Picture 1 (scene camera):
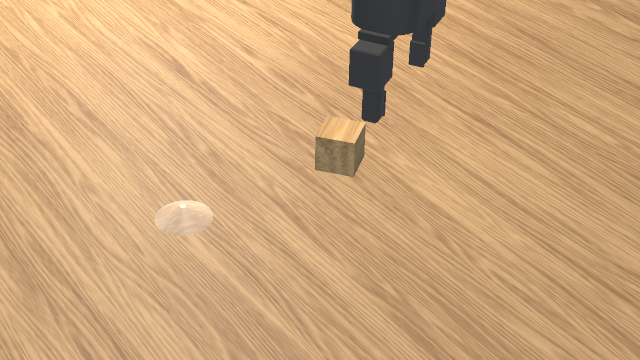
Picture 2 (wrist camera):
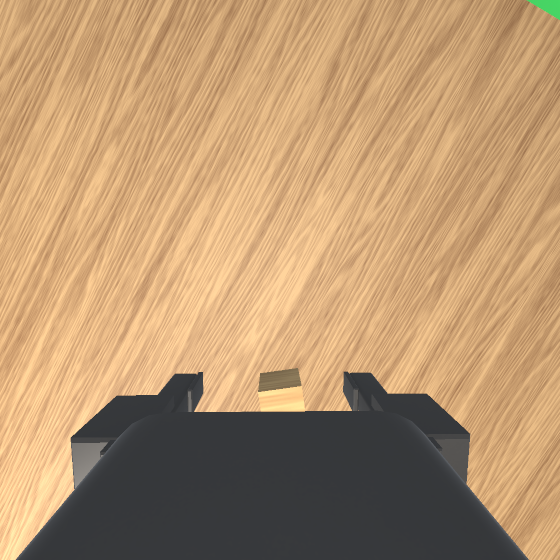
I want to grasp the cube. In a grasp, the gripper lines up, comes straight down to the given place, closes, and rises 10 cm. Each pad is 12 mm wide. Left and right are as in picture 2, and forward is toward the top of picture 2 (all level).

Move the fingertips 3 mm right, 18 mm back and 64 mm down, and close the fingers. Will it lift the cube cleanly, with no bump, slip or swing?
No

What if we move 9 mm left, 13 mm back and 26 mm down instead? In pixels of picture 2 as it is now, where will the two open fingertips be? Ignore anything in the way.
(199, 384) and (317, 383)

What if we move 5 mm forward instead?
(203, 372) and (343, 371)

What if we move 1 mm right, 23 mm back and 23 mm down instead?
(214, 401) and (334, 400)

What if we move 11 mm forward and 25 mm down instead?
(213, 345) and (333, 344)
